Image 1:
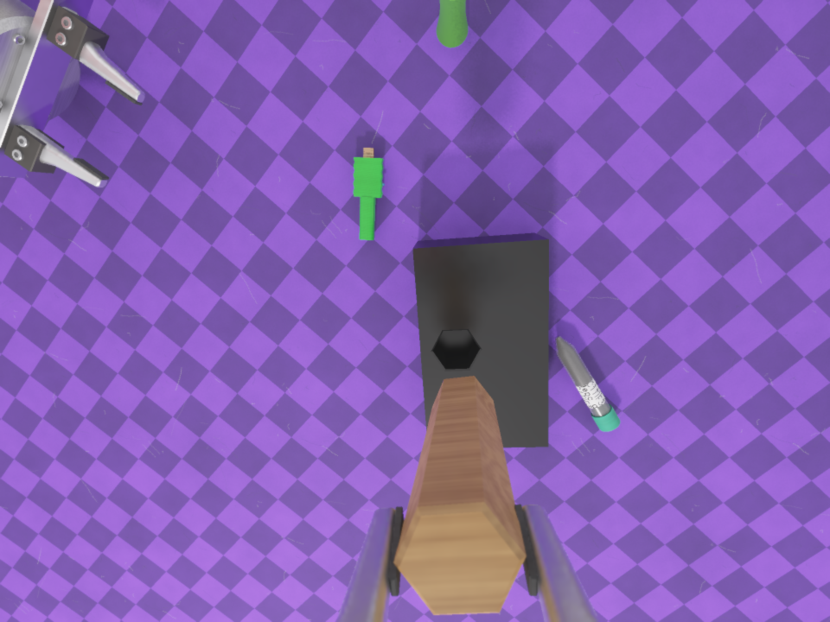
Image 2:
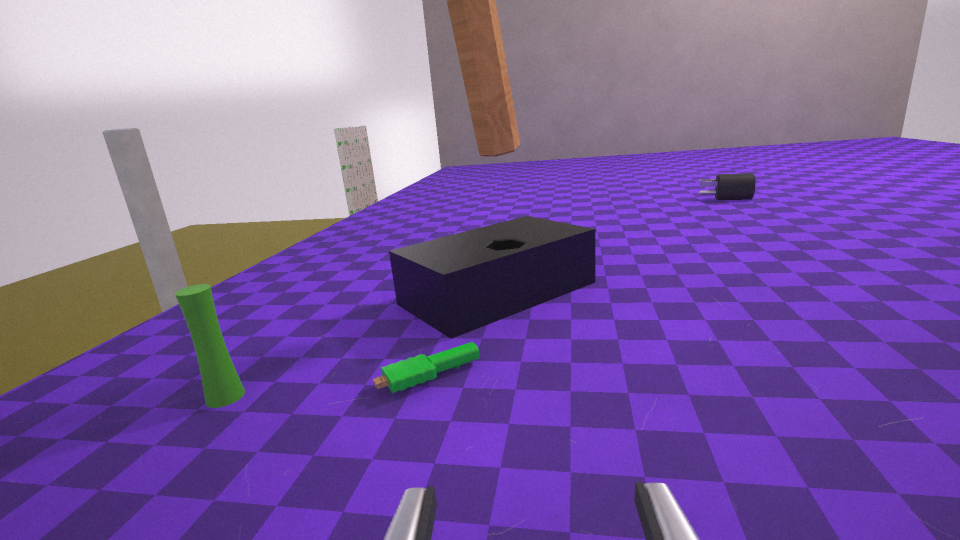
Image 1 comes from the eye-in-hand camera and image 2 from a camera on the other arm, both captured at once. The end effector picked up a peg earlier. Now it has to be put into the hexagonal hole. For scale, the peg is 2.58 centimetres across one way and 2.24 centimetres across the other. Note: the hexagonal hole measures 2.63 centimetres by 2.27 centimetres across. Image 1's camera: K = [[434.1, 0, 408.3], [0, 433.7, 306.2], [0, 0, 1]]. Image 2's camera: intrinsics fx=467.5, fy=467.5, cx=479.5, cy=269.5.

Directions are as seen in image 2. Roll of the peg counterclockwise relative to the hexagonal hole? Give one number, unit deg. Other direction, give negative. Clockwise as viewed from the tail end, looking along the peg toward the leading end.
5
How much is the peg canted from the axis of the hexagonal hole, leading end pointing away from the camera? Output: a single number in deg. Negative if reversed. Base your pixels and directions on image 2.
7
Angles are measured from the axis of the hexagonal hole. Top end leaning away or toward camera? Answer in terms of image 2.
toward
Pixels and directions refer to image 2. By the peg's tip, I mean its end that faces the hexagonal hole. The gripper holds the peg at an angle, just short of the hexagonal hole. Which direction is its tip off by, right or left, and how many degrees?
Right, 7 degrees
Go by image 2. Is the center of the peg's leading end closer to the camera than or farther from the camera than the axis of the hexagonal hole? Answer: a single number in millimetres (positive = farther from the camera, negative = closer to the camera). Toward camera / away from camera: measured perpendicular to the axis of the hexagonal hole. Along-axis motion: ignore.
2.8
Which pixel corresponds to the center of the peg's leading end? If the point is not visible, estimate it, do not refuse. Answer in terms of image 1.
(462, 402)
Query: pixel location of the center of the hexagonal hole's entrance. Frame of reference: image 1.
(456, 350)
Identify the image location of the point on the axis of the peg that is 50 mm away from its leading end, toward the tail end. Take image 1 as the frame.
(461, 449)
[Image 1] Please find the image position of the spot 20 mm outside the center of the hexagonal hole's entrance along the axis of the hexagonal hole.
(456, 364)
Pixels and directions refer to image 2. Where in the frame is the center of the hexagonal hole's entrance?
(505, 244)
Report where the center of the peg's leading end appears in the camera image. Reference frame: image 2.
(500, 151)
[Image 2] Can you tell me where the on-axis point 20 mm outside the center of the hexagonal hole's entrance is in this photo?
(503, 213)
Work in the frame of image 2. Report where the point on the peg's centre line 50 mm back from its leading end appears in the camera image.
(483, 62)
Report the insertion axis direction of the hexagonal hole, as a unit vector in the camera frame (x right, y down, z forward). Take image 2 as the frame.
[0.09, 0.94, 0.32]
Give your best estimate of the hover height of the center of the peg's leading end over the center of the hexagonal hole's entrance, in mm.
57.3 mm
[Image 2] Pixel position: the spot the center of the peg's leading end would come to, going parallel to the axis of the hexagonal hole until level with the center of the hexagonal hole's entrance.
(506, 242)
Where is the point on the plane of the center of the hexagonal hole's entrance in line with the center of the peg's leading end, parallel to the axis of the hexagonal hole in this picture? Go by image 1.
(459, 354)
